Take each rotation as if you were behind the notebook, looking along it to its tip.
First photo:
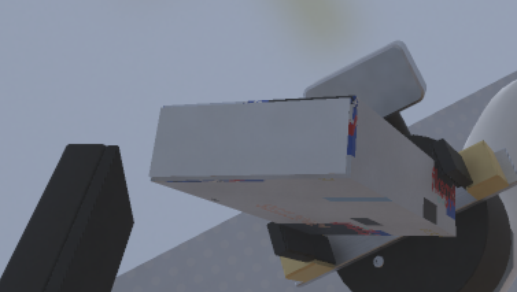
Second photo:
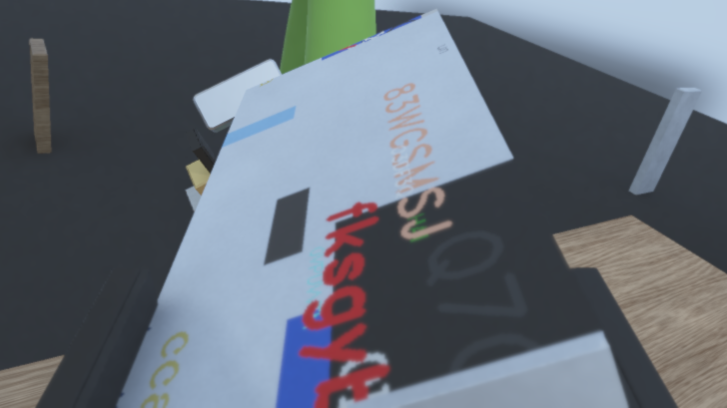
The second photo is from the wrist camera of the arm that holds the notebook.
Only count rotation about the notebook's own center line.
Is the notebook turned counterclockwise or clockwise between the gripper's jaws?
Counterclockwise
